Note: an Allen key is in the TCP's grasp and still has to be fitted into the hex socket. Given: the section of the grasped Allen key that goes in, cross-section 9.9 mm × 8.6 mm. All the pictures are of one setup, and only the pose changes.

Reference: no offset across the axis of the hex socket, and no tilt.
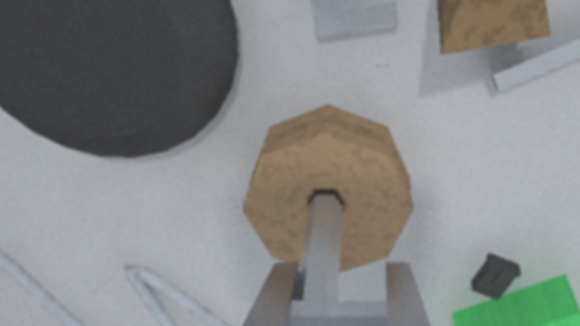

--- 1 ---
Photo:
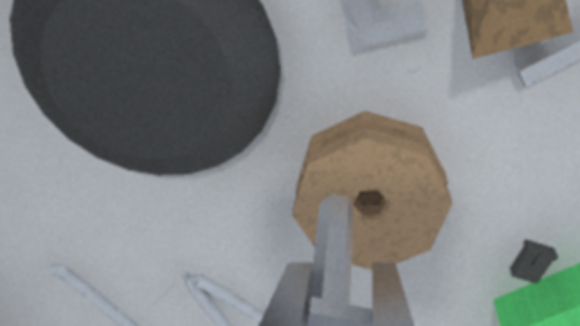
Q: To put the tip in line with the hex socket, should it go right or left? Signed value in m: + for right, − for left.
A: 0.0099
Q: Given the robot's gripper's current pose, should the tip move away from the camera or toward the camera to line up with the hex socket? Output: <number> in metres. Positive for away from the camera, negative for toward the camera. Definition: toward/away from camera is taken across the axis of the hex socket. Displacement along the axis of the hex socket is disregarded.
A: 0.0067
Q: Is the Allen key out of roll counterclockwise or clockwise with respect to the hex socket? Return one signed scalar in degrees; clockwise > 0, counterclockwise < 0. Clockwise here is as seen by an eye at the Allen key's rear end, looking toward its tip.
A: 20

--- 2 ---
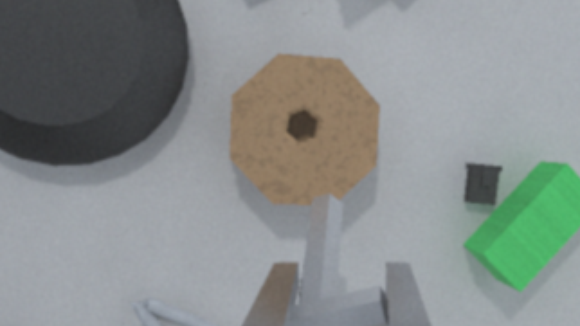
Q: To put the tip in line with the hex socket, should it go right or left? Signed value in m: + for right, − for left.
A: -0.0044
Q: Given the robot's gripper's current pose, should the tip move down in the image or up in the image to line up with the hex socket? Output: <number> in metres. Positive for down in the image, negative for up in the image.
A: -0.0232
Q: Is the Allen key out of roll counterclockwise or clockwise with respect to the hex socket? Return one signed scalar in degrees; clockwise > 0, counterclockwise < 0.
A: -1

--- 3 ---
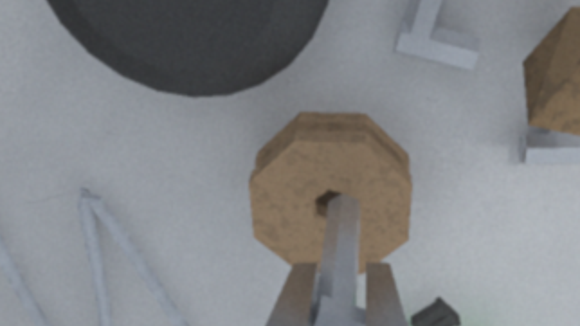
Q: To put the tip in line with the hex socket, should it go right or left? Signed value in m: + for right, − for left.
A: -0.0038
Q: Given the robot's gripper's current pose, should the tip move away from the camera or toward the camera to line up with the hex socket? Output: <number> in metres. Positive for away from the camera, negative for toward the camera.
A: 0.0007
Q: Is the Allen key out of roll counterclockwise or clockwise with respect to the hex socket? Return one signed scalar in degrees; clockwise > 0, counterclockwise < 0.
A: -2

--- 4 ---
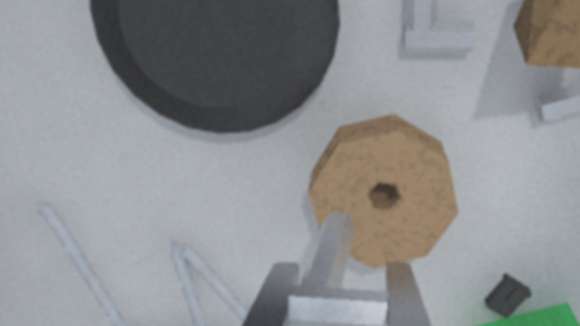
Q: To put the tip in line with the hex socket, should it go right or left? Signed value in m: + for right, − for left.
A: 0.0141
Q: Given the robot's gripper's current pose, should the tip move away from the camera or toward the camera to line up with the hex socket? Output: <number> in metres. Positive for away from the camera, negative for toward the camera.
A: 0.0022
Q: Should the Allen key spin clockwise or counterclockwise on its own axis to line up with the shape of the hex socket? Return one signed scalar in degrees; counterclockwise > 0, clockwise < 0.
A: -8

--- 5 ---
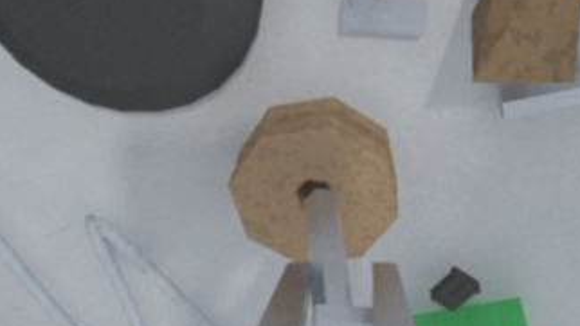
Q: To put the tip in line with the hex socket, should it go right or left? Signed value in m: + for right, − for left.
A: -0.0023
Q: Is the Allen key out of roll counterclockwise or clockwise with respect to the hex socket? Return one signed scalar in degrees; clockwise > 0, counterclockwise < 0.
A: -1
